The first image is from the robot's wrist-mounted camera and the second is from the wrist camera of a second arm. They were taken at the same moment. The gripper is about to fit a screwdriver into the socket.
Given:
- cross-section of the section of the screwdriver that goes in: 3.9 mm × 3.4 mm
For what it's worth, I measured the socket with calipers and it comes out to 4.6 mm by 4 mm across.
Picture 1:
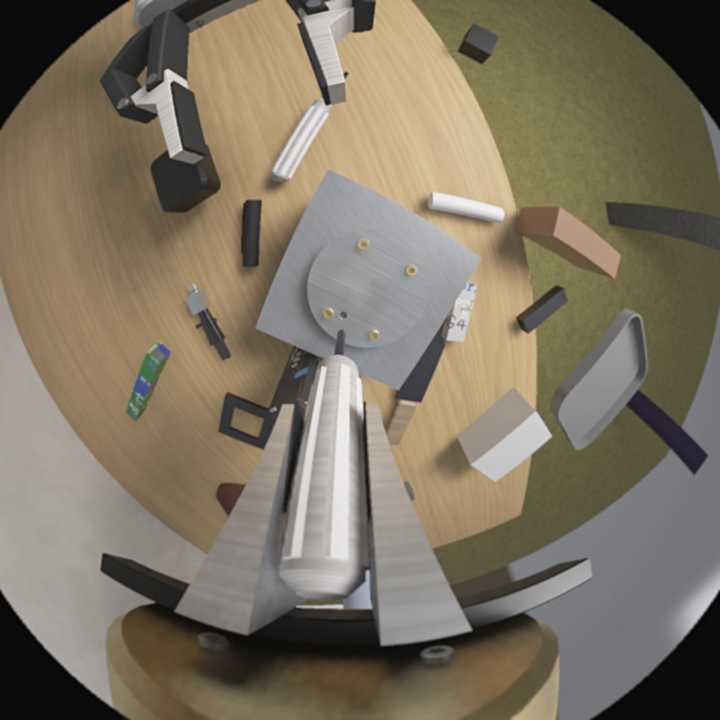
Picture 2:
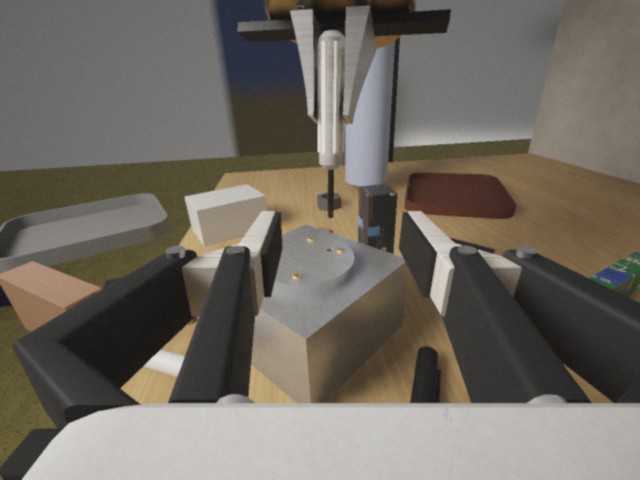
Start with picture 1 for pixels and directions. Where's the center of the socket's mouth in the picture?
(343, 315)
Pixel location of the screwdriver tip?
(341, 332)
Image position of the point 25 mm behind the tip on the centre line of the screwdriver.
(338, 358)
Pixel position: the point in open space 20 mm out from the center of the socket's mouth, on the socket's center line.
(342, 327)
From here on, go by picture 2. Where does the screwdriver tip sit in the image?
(330, 217)
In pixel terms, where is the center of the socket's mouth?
(330, 249)
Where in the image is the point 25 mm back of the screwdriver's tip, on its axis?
(330, 180)
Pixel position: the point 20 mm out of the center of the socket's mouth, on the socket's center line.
(329, 223)
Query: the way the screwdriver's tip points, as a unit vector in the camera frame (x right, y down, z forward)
[0.01, 0.91, 0.41]
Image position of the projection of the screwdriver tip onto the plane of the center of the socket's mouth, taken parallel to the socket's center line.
(331, 249)
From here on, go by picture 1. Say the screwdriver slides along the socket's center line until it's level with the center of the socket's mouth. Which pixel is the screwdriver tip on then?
(341, 317)
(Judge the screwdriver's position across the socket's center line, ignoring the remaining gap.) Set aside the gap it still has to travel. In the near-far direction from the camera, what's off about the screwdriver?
It's too far from the camera.
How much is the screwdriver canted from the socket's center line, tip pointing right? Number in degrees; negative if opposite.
1
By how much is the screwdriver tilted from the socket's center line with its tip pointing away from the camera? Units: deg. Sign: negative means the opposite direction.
-2
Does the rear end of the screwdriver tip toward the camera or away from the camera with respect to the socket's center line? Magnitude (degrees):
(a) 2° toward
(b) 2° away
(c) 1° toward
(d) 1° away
b
